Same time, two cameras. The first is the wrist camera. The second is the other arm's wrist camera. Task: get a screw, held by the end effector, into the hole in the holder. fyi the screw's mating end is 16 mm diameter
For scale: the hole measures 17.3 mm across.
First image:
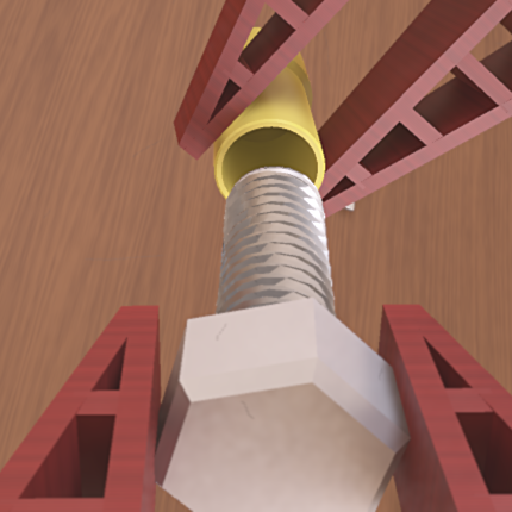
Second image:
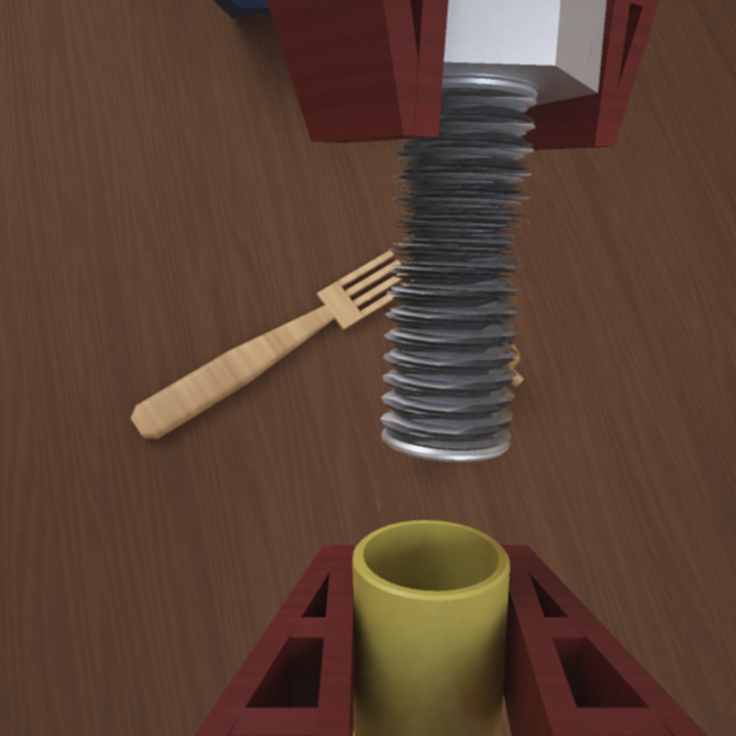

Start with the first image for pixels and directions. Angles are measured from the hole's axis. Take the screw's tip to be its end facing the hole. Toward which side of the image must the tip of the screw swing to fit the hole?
Left
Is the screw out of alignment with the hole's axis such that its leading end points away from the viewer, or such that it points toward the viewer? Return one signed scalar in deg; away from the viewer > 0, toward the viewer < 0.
-0.4
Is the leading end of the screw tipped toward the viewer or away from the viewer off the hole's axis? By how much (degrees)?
0.4° toward
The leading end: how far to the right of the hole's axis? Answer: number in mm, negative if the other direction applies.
-0.1
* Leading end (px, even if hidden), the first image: (274, 207)
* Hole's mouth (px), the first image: (269, 170)
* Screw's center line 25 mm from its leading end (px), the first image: (275, 306)
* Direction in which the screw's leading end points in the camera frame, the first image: [0.06, -0.40, 0.91]
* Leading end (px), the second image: (444, 442)
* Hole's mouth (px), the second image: (430, 554)
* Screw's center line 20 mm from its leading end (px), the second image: (454, 277)
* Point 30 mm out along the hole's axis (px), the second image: (435, 323)
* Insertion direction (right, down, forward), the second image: [0.00, 0.97, 0.25]
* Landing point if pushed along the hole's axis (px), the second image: (442, 557)
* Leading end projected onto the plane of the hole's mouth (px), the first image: (267, 162)
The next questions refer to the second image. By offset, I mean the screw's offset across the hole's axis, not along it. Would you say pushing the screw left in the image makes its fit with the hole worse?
No
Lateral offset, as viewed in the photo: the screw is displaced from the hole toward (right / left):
Right
